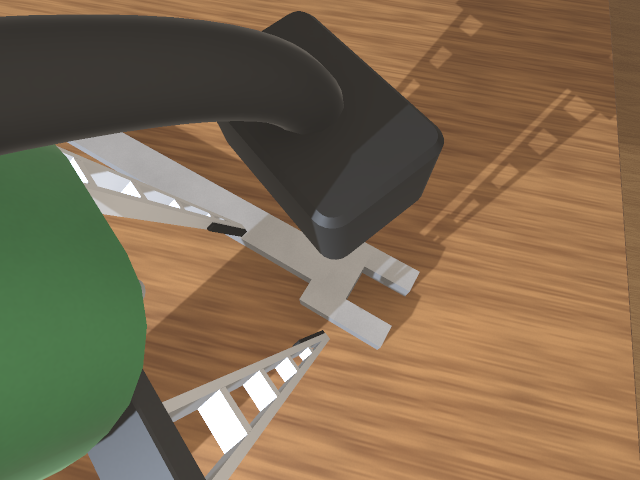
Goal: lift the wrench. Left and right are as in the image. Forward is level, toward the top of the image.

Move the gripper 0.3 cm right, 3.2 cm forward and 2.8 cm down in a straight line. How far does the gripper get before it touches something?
About 2.1 cm
